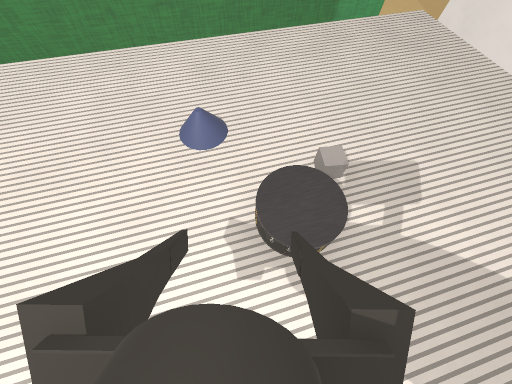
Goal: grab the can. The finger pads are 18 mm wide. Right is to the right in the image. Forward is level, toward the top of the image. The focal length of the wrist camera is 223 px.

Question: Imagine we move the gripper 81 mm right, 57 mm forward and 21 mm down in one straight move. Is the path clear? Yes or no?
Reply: No
